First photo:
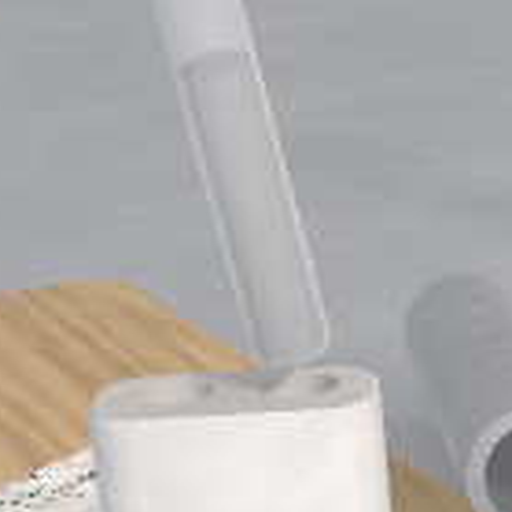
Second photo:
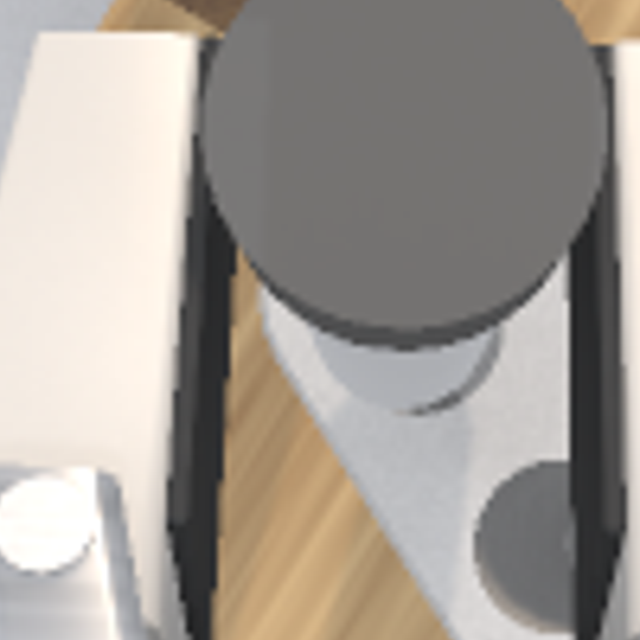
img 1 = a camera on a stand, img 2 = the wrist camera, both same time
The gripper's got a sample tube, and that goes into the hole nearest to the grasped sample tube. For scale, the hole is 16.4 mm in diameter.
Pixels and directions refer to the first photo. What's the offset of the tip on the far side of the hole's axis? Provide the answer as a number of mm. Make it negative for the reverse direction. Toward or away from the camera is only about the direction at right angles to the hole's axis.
0.1
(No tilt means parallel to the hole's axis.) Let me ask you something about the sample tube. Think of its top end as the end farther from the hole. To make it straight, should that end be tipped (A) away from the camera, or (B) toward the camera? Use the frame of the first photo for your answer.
A
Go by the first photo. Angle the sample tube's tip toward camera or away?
toward
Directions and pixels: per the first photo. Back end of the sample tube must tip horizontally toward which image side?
Right
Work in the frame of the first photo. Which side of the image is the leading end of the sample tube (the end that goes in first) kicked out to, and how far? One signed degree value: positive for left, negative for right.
-9°
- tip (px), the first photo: (293, 351)
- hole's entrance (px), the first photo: (297, 384)
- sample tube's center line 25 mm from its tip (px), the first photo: (262, 238)
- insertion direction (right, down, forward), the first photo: [0.04, 0.90, 0.43]
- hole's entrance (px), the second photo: (418, 328)
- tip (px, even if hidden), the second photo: (400, 323)
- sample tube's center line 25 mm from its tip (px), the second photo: (401, 298)
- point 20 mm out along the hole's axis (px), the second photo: (363, 309)
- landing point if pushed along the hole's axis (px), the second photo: (418, 329)
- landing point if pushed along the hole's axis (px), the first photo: (297, 384)
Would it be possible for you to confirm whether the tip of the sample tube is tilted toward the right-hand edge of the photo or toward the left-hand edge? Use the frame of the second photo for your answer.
It is tilted toward the left-hand edge.
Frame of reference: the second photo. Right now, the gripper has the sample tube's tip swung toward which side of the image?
Left
